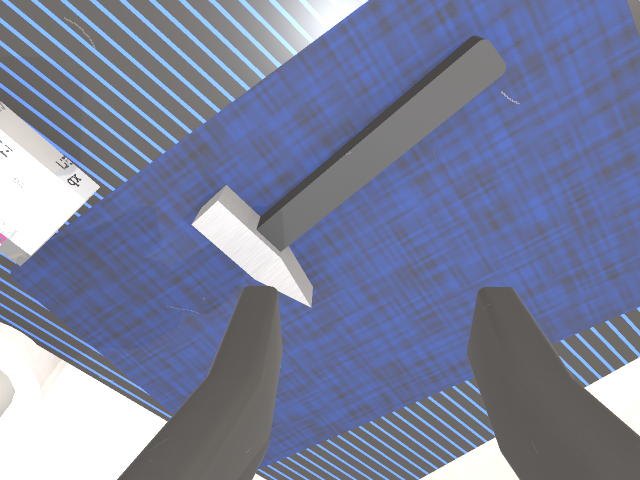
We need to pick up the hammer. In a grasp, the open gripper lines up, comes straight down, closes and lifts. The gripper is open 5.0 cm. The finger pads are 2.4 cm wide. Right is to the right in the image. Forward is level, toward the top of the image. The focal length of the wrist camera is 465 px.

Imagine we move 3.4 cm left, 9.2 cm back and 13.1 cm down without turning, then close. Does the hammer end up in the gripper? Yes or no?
No

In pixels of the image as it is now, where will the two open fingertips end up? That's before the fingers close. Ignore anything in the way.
(254, 301) and (336, 302)
